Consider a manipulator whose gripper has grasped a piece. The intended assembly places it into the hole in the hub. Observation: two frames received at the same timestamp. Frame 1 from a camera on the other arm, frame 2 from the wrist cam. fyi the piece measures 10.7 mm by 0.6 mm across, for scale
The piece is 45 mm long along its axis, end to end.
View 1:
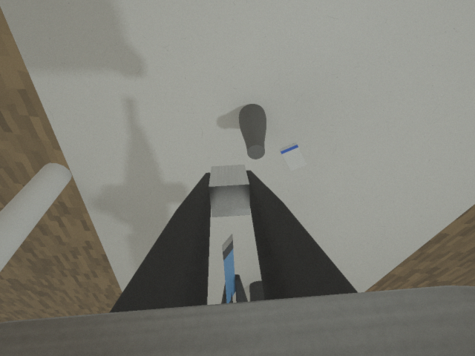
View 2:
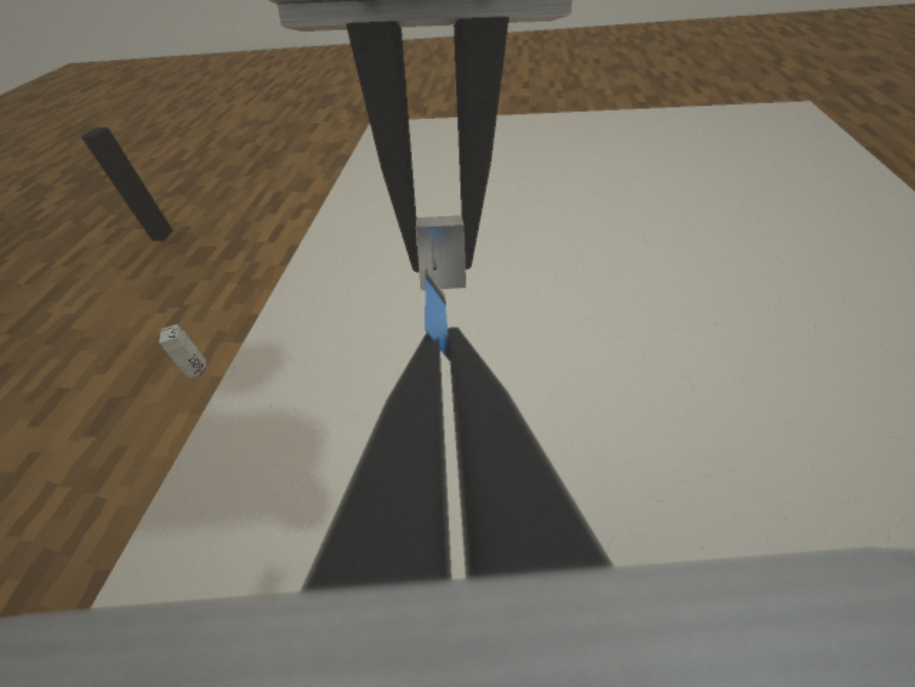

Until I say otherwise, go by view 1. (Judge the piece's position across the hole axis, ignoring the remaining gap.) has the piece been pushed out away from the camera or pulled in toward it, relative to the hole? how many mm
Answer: pushed out away from the camera, 1.6 mm
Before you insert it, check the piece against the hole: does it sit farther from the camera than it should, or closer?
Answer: Farther
